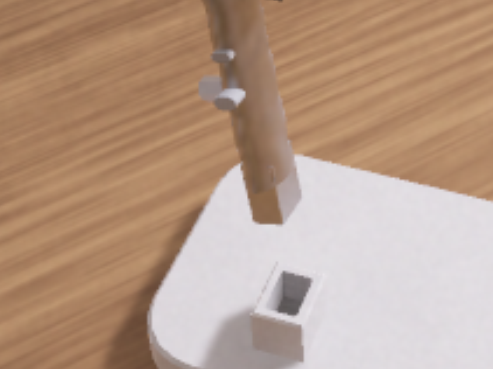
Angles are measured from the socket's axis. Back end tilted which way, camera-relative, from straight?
Away from the camera.
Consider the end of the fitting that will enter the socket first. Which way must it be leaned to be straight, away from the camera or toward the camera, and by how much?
Away from the camera, 16°
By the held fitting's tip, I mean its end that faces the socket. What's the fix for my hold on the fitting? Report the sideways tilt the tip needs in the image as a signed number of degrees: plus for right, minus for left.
-9°
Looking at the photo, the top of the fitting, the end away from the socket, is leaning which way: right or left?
left
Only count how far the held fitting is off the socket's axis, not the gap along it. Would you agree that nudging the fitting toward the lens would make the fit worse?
No
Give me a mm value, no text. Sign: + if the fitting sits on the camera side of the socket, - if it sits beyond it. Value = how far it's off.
-1
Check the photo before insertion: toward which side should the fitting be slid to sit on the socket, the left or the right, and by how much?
The right, 1 mm
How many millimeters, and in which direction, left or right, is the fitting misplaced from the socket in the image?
1 mm, left
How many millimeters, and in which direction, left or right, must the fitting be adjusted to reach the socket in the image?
1 mm, right
